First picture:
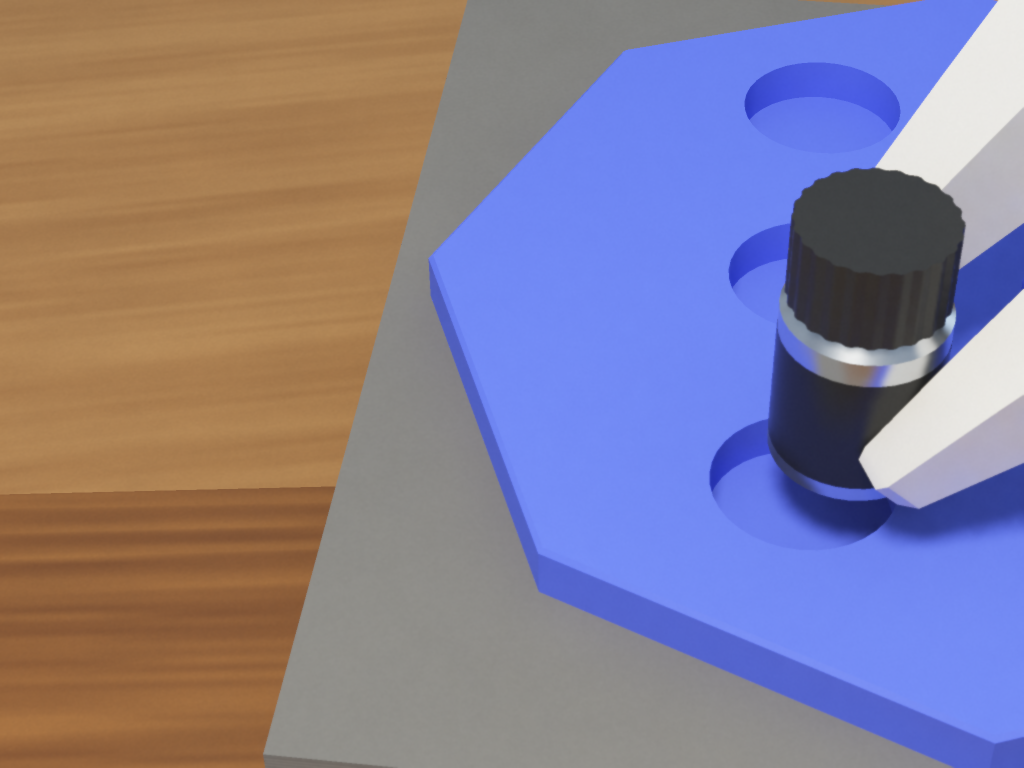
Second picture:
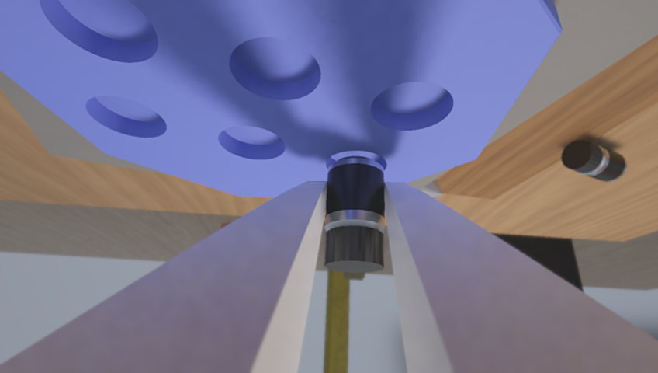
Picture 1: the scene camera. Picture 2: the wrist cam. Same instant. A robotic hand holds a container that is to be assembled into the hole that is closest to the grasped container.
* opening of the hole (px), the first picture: (803, 480)
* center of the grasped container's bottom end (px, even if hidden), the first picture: (848, 451)
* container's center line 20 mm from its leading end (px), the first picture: (862, 340)
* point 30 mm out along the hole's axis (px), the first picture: (821, 313)
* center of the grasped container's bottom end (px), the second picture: (355, 166)
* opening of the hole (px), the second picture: (356, 165)
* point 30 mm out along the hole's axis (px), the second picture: (355, 235)
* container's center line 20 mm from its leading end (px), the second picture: (354, 214)
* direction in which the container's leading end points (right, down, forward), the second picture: [0.04, -0.92, 0.40]
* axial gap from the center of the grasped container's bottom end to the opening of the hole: 3.6 mm
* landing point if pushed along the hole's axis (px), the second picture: (355, 158)
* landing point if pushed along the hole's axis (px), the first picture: (846, 470)
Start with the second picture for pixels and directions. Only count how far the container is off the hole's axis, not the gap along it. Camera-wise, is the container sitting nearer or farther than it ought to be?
nearer
